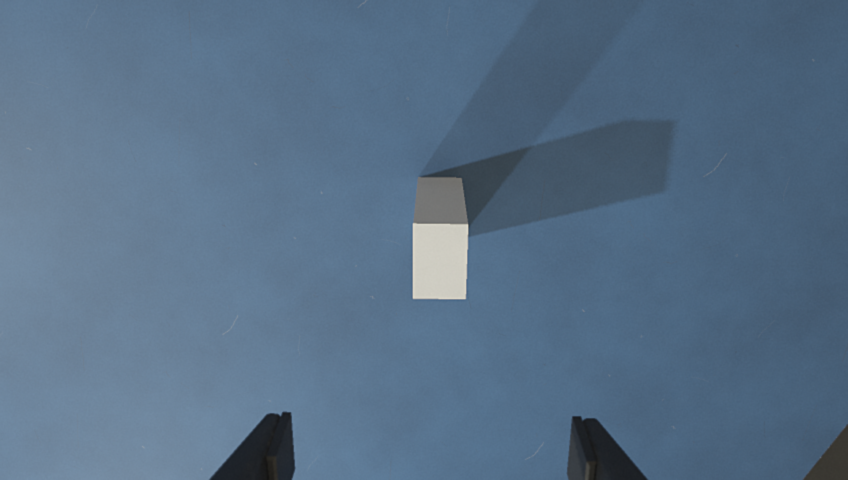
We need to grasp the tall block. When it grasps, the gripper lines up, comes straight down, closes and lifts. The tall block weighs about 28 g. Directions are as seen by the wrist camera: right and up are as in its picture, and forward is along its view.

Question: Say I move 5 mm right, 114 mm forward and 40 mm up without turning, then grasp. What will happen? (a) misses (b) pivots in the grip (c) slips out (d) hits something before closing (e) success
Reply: e

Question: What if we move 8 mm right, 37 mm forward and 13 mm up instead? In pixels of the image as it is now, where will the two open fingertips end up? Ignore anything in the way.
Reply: [353, 347] and [568, 350]

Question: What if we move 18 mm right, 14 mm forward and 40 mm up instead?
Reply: [389, 240] and [639, 243]
